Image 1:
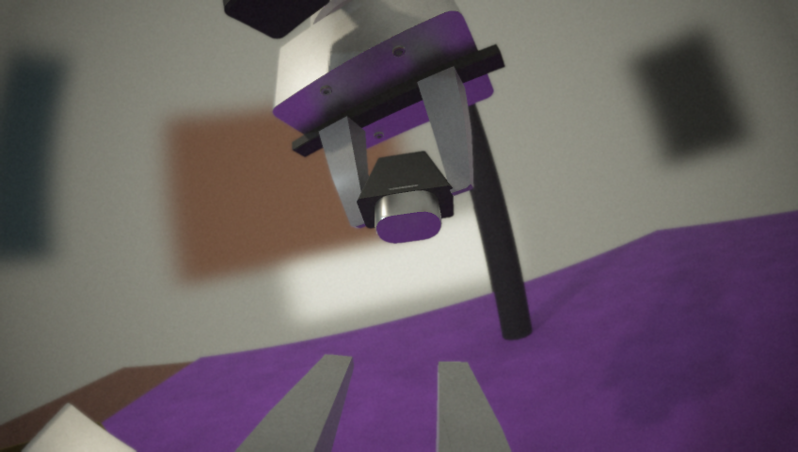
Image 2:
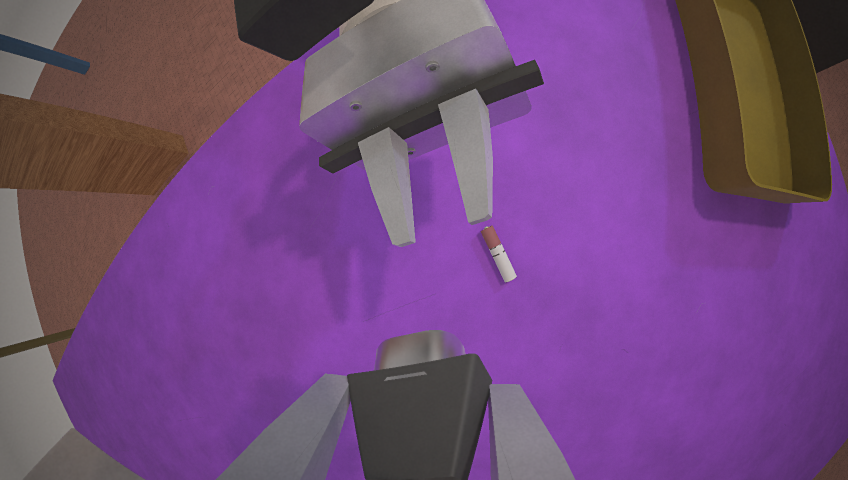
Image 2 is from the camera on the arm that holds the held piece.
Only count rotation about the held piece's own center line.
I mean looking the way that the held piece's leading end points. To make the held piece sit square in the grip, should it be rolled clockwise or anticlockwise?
clockwise
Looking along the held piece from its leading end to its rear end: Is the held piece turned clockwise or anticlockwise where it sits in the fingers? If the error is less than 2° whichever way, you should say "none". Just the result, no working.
clockwise
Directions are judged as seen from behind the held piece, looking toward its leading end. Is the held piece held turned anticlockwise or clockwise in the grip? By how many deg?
19.5° anticlockwise
